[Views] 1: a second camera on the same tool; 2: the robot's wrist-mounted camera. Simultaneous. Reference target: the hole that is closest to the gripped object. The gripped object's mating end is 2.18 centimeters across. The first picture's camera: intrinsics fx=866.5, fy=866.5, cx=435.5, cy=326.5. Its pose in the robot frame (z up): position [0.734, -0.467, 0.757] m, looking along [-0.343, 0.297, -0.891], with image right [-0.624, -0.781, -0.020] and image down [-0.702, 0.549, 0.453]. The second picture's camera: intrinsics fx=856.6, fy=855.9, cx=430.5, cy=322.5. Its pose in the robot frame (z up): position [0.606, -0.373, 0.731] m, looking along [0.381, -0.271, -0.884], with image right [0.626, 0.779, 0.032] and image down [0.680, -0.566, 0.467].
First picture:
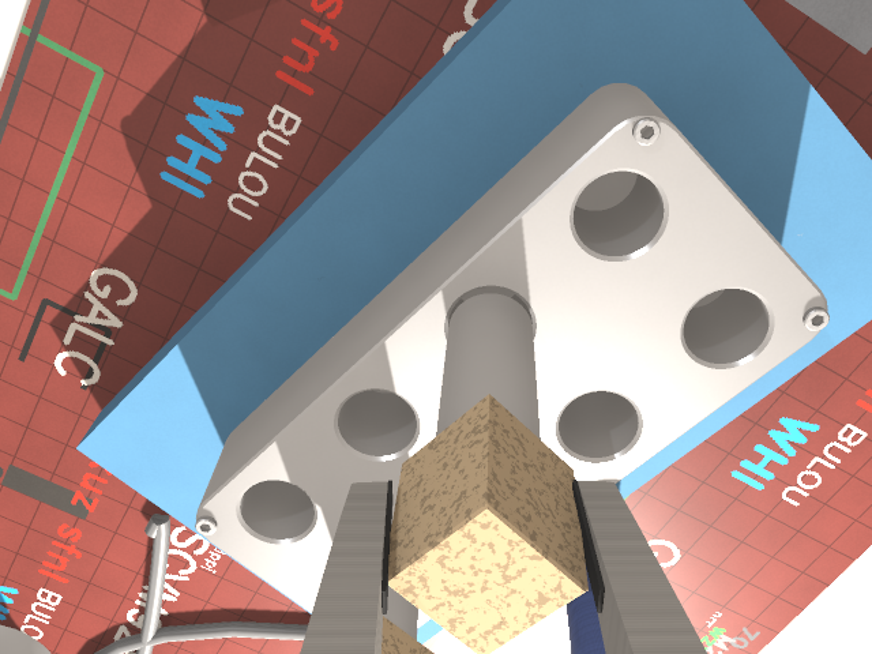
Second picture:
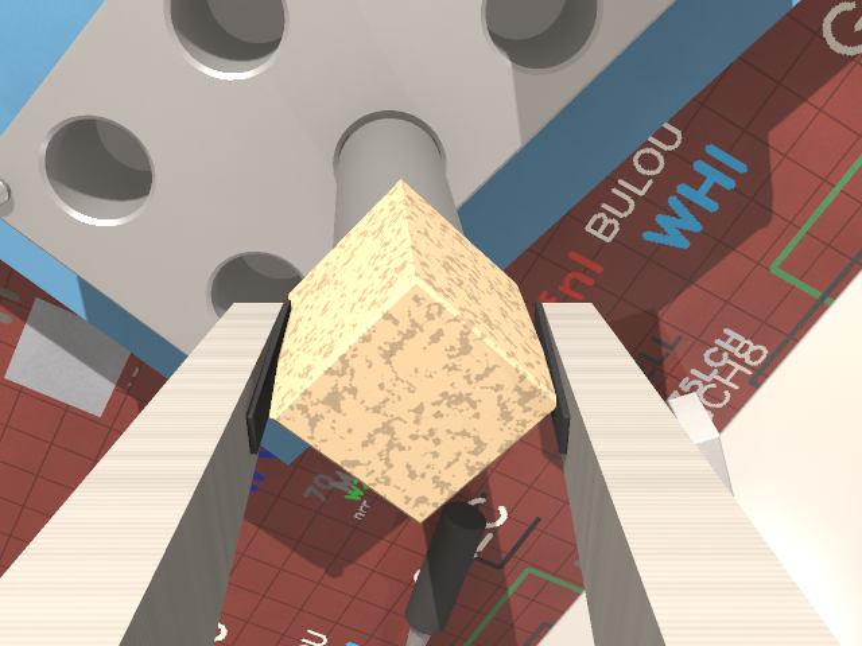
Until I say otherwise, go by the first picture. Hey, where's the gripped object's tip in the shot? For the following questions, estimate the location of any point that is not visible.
(490, 328)
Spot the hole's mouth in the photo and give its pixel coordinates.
(490, 327)
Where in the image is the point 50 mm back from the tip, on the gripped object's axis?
(488, 438)
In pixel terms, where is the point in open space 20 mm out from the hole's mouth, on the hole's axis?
(493, 365)
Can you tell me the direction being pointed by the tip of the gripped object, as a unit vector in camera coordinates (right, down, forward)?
[0.07, -0.46, 0.89]
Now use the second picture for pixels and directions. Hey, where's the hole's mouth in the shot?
(390, 167)
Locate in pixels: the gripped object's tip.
(389, 168)
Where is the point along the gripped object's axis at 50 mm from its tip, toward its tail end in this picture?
(400, 262)
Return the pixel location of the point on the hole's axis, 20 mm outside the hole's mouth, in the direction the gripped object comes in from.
(388, 199)
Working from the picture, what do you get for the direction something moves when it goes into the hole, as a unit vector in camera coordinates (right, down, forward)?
[-0.03, -0.47, 0.88]
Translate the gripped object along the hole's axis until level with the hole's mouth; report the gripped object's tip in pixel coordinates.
(389, 167)
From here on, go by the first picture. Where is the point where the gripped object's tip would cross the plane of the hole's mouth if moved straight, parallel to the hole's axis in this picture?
(490, 327)
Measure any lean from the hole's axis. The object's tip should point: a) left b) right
a
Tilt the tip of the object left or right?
Left
